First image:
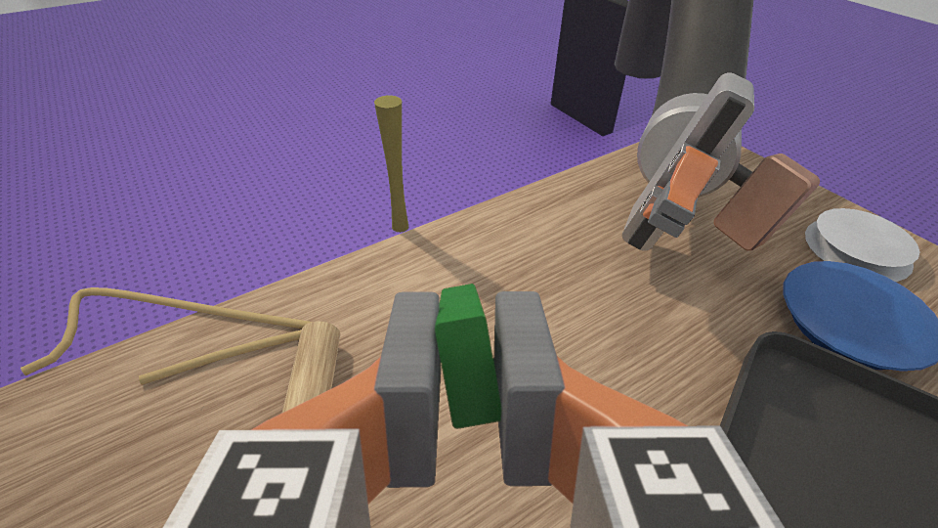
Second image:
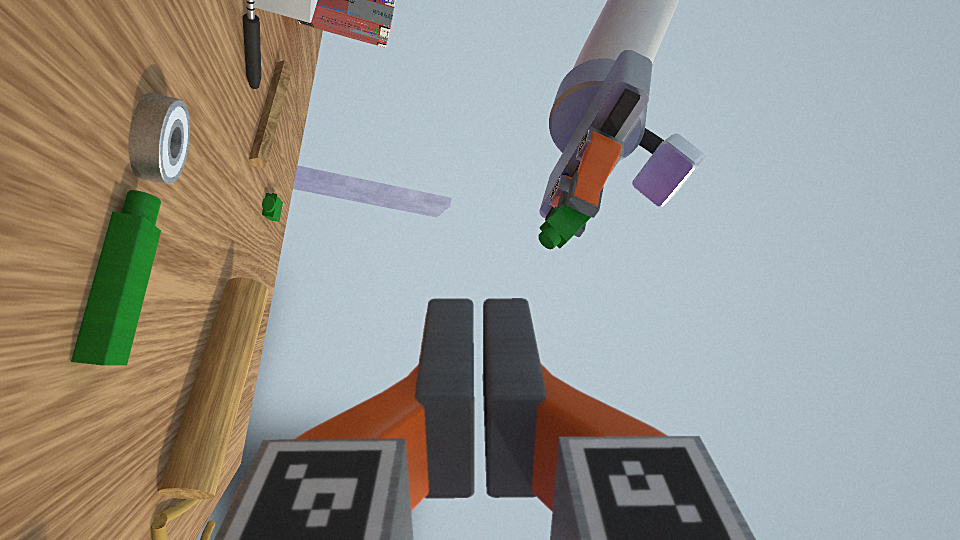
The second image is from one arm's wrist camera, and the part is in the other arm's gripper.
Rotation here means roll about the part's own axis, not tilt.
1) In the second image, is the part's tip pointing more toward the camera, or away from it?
toward

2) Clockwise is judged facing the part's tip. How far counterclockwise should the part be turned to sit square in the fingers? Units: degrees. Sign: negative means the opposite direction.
+10

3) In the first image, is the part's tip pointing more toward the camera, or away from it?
away

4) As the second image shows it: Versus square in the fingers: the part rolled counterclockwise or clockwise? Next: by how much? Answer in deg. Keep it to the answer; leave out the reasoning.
clockwise, 10 degrees

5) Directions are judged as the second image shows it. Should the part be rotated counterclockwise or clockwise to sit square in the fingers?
counterclockwise

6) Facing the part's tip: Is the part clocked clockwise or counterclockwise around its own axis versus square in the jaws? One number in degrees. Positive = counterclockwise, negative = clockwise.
-10
